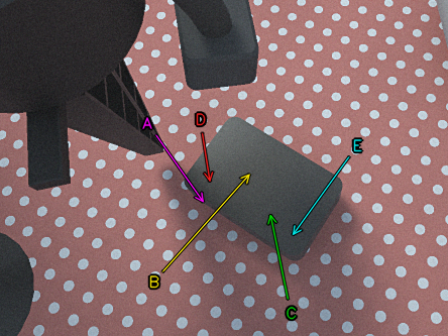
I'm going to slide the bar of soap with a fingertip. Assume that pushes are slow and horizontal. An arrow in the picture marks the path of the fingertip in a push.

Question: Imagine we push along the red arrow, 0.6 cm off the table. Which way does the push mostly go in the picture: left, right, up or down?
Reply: down

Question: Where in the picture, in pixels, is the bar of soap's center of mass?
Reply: (264, 188)

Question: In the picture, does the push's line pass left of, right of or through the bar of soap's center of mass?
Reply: Left of it

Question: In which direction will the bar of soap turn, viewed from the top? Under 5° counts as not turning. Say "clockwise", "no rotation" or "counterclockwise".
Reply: counterclockwise
